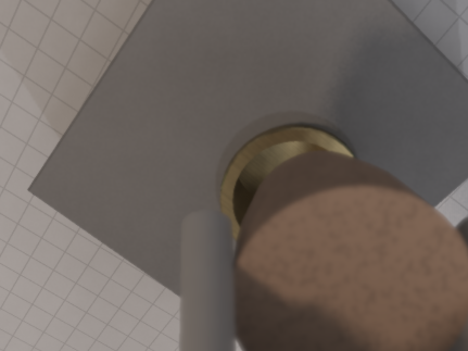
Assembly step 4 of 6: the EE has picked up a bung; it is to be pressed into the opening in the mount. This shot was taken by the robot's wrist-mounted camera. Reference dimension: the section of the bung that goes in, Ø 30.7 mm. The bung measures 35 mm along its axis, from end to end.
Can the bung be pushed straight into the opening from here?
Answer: Not yet. Tilt the bung's tail end 4 degrees farther from the camera, pivoting on its leading end. Shift the bung 4.4 mm left and 11.7 mm farther from the camera. Then push it straight in.
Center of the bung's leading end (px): (316, 217)
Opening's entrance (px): (292, 200)
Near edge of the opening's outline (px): (278, 143)
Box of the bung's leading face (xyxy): [250, 150, 384, 277]
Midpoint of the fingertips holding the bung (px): (333, 251)
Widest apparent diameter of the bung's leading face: 136 px
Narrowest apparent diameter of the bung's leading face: 124 px
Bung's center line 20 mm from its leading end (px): (331, 259)
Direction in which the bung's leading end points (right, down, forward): [0.06, -0.46, 0.88]
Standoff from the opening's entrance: 38.6 mm
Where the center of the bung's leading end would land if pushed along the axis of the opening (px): (299, 154)
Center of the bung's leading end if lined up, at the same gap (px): (305, 273)
